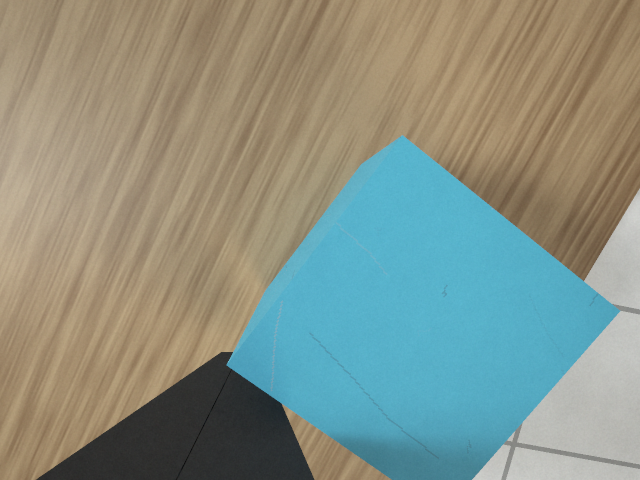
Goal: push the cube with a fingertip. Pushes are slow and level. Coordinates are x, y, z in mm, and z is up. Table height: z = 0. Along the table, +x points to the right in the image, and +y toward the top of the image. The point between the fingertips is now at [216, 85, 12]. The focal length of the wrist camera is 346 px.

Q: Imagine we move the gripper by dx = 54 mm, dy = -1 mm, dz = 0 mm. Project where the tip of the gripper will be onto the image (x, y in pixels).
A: [446, 371]

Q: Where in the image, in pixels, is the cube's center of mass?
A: [392, 297]

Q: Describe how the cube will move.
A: It slides, and turns counterclockwise by about 30° (seen from above).

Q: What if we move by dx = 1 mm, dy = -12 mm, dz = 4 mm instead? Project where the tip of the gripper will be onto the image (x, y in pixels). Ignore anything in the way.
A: [243, 423]

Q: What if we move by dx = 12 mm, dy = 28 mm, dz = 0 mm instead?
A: [288, 261]
